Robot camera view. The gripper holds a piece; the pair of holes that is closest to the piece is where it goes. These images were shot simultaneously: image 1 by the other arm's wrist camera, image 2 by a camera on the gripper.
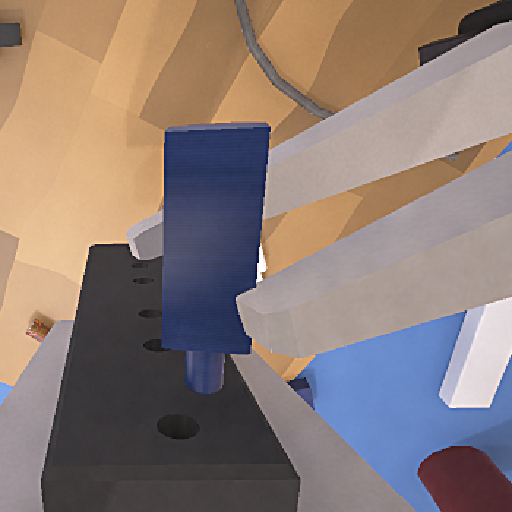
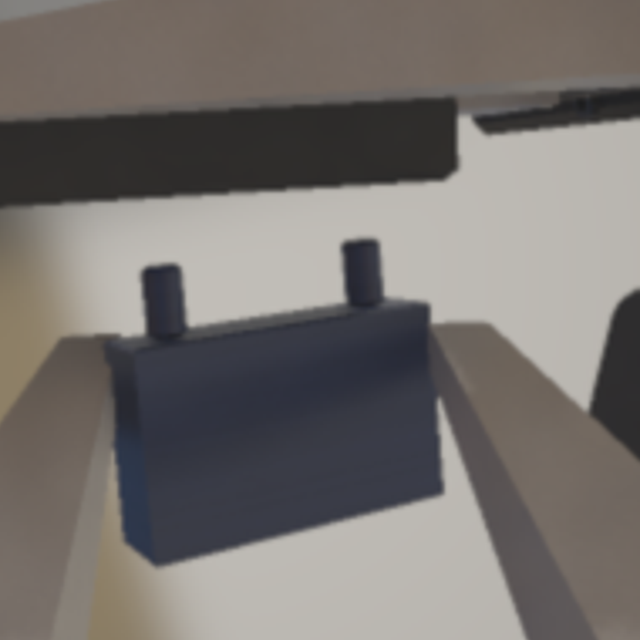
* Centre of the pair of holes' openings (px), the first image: [166, 378]
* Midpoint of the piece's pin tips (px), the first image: [205, 342]
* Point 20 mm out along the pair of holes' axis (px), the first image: [166, 262]
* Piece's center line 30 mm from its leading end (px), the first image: [215, 144]
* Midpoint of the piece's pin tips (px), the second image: [264, 251]
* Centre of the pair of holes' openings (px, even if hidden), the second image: [239, 192]
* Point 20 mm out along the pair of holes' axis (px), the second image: [247, 353]
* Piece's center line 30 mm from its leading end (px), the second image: [286, 499]
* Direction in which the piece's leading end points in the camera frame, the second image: [-0.10, -0.99, -0.08]
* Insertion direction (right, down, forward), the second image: [-0.06, -0.99, -0.09]
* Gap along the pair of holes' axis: 7.0 mm
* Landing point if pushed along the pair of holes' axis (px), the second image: [261, 191]
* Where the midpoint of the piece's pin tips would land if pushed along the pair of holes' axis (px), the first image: [204, 381]
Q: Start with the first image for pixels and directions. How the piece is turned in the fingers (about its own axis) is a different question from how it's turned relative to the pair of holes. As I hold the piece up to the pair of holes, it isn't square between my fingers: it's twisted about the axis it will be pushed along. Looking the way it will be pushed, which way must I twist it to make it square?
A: Counterclockwise
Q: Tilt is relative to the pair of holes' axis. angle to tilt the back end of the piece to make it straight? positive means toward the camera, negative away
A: -2.1°
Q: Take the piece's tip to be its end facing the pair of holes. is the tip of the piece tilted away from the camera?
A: yes
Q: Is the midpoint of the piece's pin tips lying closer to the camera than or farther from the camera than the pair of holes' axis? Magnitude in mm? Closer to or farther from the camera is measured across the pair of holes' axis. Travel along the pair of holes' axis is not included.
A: Closer, 0.1 mm
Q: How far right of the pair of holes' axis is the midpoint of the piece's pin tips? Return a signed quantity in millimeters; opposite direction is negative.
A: +6.1
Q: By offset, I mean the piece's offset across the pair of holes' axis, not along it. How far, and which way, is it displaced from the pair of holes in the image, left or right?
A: 6.1 mm right
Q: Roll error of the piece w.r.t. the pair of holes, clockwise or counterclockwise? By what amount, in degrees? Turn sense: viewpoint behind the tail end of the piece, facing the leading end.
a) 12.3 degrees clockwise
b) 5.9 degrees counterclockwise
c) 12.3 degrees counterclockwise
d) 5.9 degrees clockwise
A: a
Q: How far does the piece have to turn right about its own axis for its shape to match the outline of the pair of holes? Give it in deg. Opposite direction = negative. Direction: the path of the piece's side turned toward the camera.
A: +12.3
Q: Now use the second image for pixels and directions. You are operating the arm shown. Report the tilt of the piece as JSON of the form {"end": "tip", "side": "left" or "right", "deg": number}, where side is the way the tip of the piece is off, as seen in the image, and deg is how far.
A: {"end": "tip", "side": "left", "deg": 2.2}
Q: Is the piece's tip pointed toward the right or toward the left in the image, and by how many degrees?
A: Toward the left, 2.2°
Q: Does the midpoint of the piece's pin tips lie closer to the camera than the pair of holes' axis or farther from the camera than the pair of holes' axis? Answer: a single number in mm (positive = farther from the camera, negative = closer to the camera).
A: -5.5
